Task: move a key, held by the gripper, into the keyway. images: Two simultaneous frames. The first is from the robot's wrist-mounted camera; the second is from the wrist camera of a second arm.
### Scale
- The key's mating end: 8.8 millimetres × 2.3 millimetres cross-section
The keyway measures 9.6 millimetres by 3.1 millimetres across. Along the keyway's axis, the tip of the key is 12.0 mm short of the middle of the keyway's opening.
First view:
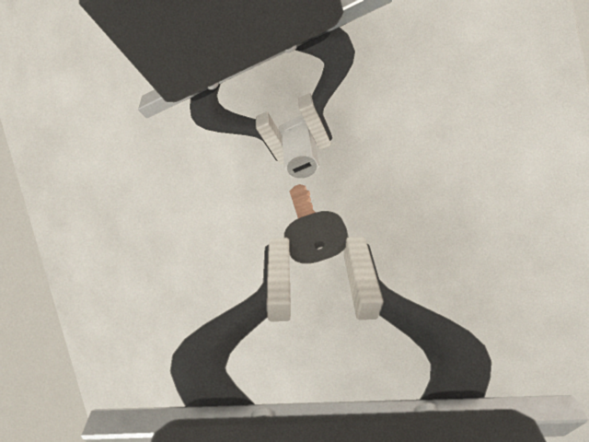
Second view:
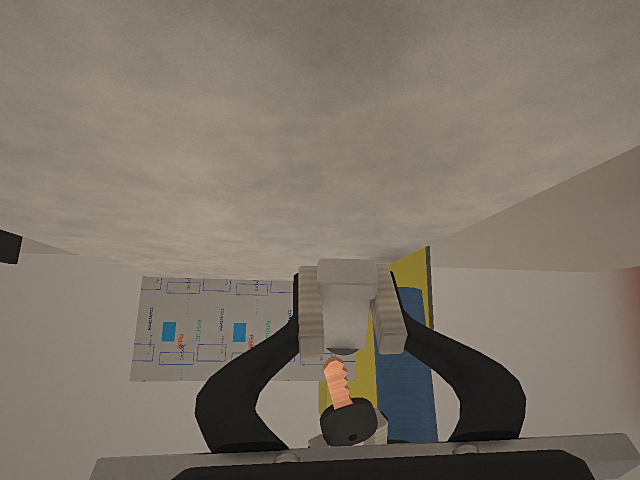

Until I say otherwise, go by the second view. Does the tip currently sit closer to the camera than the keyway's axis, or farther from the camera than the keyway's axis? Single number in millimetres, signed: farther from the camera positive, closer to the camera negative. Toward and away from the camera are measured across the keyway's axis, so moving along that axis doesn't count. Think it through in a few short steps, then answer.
The second view: tip at (332, 359), keyway at (342, 338)
The first view: tip at (297, 186), keyway at (301, 167)
Let g be the gap along the axis, d the offset away from the second view's camera, and s the offset to the right in the second view
s ≈ -3.1 mm
In the second view it looks 8.1 mm out along the axis: 0.62 g - 0.78 d - 0.01 s = 8.1
In the first view it looks 8.7 mm out along the axis: 0.69 g + 0.66 d - 0.3 s = 8.7
Solving: g = 12.0 mm, d = -0.8 mm
So: -0.8
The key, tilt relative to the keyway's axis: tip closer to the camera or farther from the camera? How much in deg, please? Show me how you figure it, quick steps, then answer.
Tip at (332, 359)
30 mm back along its center line: (346, 412)
If it were straight, that would be at (330, 401)
The difference has a component of 10.8 px closer to the camera
At about 2.28 px/mm, that's 10.8 / 2.28 = 4.7 mm
Its rear end leans asin(4.7 / 30) = 9° that way, so its tip points farther from the camera
So: Farther, 9°
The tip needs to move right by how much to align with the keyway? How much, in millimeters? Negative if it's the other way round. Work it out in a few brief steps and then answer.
Tip at (332, 359), keyway at (342, 338)
Gap along the axis ≈ 12.0 mm
Pushed straight in, it lands at (333, 338)
Its miss has a component of 8.7 px left
Scale that way ≈ 2.77 px/mm
Offset = 8.7 / 2.77 = 3.1 mm
So: 3.1
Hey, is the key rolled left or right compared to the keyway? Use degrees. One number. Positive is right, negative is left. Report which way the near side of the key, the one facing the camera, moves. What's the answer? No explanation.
14
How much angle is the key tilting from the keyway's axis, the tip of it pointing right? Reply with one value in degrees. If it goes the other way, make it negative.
-13
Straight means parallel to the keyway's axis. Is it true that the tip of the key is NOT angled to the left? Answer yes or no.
no
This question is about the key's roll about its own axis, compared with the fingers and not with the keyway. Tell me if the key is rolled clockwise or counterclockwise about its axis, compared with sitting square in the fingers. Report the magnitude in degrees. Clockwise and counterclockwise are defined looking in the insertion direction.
Counterclockwise, 16°
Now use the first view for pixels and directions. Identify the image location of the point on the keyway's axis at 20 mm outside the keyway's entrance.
(305, 197)
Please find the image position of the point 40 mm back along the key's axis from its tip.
(317, 241)
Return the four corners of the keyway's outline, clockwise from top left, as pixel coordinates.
(291, 169), (309, 161), (312, 165), (294, 173)
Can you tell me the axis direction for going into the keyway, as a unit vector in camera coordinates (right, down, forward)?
[-0.07, -0.79, 0.61]
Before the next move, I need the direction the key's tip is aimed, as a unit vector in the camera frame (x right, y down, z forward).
[-0.18, -0.60, 0.78]
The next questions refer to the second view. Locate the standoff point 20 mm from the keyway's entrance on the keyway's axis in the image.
(340, 370)
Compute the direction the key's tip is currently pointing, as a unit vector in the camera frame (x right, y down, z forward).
[-0.20, -0.88, -0.43]
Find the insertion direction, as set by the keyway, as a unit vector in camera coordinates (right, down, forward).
[0.01, -0.81, -0.59]
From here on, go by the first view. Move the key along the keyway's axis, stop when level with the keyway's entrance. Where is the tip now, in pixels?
(295, 169)
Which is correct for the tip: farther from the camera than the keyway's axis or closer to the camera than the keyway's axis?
Farther
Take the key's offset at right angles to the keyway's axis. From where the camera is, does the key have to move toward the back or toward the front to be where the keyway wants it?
front
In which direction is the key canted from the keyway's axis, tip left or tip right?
Left
